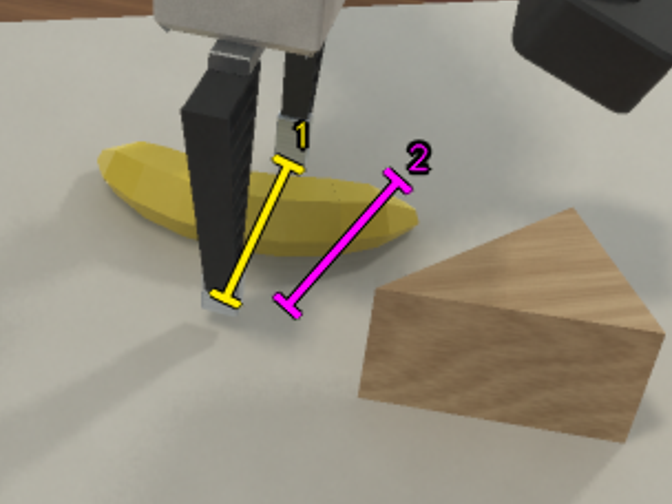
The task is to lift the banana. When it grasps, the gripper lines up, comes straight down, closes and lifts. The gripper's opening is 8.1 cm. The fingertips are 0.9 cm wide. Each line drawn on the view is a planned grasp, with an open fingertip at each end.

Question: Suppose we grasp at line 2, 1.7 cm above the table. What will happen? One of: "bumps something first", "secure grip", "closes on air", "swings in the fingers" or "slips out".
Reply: slips out
